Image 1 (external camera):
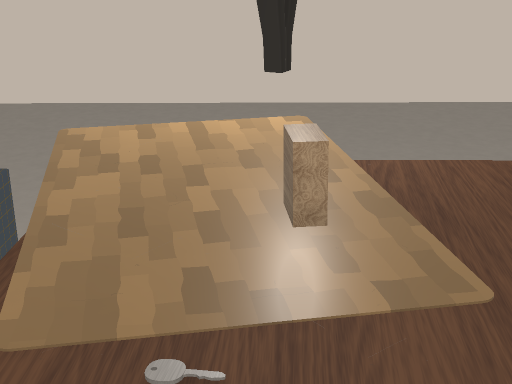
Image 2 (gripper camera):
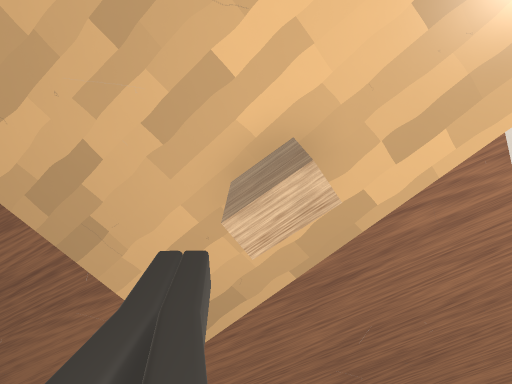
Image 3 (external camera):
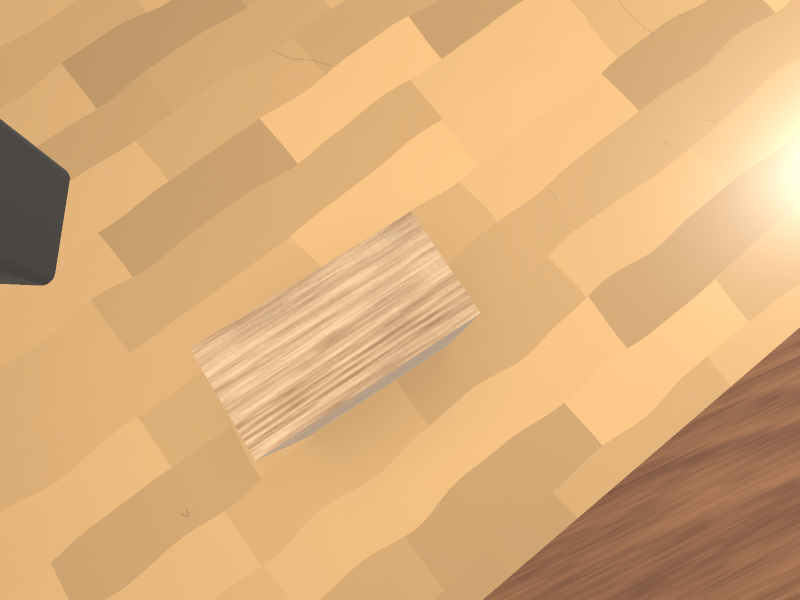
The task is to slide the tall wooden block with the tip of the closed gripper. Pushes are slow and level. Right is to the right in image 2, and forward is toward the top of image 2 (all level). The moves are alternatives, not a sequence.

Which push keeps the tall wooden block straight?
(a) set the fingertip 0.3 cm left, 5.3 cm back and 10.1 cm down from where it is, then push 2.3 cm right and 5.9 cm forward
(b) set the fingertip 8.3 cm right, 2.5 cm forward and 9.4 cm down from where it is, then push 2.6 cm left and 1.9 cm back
(b)
